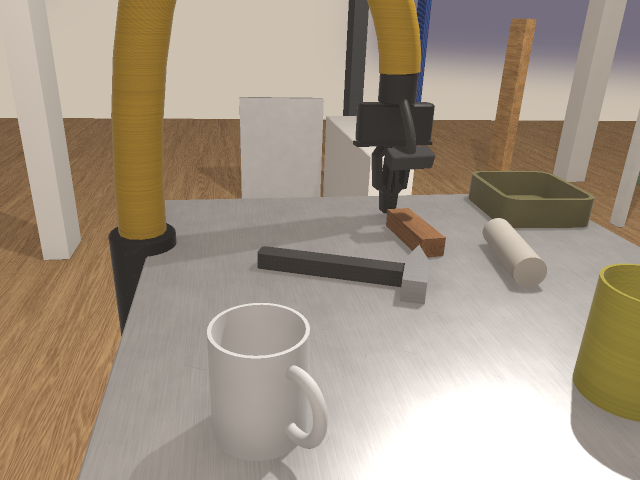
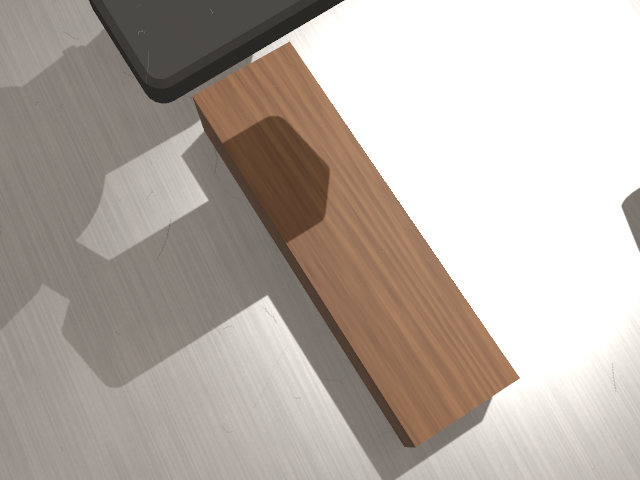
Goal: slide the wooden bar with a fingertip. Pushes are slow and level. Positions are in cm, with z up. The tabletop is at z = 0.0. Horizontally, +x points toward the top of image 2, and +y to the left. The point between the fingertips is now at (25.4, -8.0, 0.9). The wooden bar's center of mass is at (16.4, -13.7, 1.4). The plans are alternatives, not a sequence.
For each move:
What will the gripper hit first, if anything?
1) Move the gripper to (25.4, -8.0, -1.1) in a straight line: The table
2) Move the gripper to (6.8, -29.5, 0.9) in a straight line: The wooden bar
